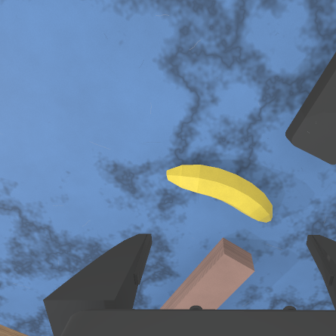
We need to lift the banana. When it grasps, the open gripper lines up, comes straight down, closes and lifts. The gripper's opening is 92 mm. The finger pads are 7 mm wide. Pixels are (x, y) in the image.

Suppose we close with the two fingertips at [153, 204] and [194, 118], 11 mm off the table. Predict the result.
A finger catches its edge, and pushes it aside.
